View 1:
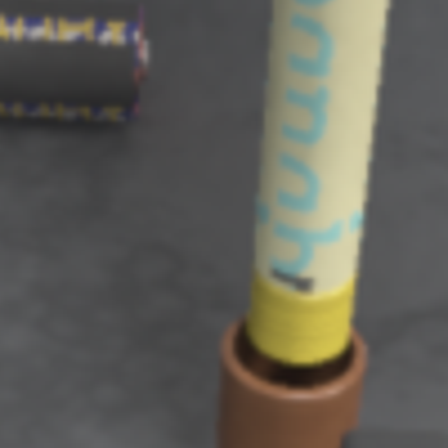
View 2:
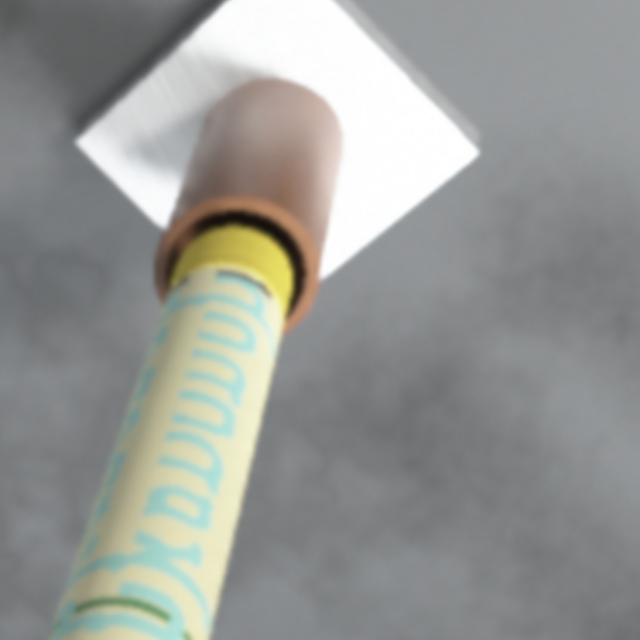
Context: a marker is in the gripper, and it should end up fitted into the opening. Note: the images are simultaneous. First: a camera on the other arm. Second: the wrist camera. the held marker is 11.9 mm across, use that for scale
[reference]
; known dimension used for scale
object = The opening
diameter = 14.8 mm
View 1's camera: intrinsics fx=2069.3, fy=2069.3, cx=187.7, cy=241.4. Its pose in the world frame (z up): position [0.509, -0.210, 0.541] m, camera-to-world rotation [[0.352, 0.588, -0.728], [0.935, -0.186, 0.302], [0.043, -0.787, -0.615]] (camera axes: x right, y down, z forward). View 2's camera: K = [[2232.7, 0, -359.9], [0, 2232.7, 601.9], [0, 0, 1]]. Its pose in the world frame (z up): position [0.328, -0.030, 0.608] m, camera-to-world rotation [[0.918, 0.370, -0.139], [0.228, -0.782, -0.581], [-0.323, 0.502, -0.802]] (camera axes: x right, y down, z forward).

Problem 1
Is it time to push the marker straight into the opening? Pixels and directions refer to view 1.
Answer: Yes. It's lined up and straight, so guide it straight in.
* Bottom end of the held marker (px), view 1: [297, 336]
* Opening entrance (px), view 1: [293, 348]
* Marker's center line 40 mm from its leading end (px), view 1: [325, 52]
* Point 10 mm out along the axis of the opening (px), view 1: [300, 283]
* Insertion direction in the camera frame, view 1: [-0.04, 0.79, 0.62]
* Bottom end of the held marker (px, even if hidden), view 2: [234, 277]
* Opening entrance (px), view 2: [235, 274]
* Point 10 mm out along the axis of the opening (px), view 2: [224, 312]
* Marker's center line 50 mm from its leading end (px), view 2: [170, 496]
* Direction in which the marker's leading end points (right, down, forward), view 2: [0.33, -0.50, 0.80]
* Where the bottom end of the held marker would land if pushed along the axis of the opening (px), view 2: [235, 271]
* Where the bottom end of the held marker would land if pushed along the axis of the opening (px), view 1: [296, 346]
